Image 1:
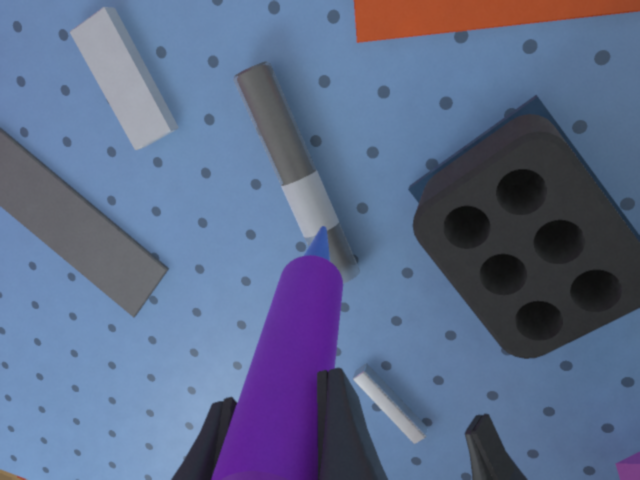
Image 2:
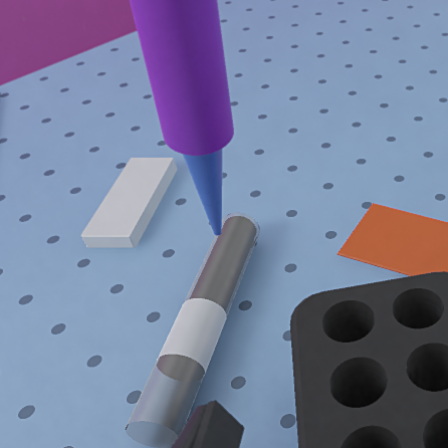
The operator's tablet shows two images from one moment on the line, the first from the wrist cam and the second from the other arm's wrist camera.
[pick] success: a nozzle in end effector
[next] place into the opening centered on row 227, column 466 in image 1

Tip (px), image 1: (323, 229)
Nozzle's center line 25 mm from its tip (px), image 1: (315, 264)
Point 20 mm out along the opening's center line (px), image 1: (464, 250)
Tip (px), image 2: (217, 232)
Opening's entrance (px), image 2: (348, 320)
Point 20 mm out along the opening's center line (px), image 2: (341, 268)
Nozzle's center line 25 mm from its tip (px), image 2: (205, 168)
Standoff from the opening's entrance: 14 mm
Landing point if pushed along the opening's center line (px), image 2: (228, 267)
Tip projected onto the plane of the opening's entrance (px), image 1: (334, 215)
